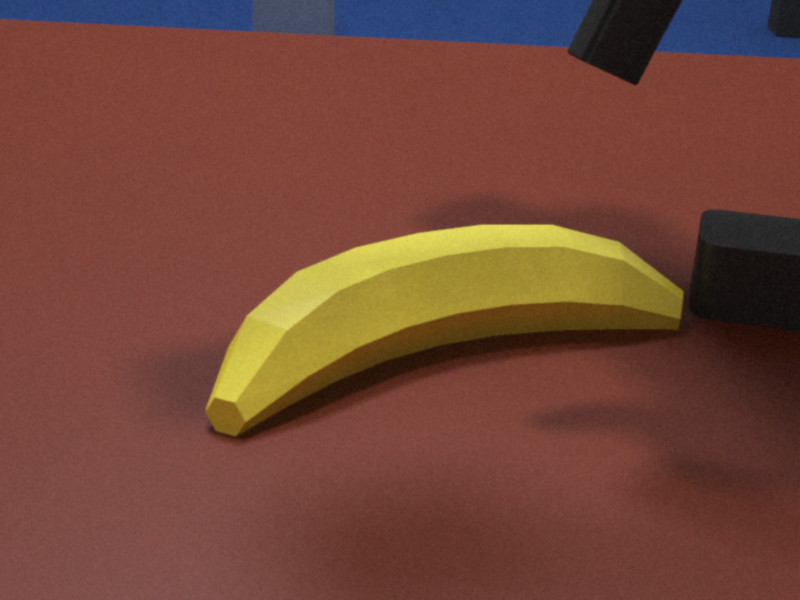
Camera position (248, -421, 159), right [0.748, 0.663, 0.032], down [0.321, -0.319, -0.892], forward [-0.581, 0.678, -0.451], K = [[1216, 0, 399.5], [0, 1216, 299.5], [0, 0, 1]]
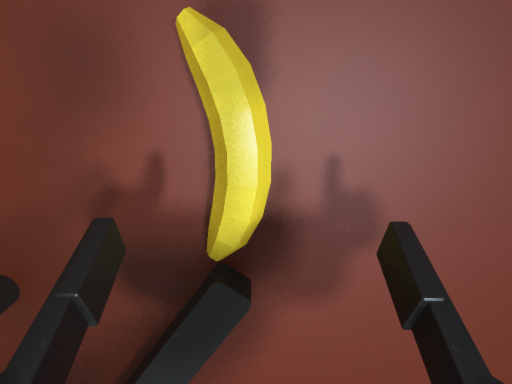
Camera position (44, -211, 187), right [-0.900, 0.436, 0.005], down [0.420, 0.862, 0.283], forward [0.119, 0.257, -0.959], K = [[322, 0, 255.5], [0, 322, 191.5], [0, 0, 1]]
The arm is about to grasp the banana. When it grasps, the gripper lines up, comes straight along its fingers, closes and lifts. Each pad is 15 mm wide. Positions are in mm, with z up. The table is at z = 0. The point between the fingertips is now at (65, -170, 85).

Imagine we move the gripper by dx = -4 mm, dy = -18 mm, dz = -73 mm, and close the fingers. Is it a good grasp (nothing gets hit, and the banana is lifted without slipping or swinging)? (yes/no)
yes

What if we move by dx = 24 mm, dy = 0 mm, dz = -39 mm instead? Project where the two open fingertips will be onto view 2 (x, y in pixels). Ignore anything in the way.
(110, 221) and (302, 223)

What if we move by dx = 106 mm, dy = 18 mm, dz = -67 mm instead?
(30, 284) and (181, 286)

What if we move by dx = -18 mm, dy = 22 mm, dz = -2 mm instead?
(198, 264) and (447, 267)

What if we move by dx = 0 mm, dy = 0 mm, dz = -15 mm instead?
(136, 218) and (367, 222)
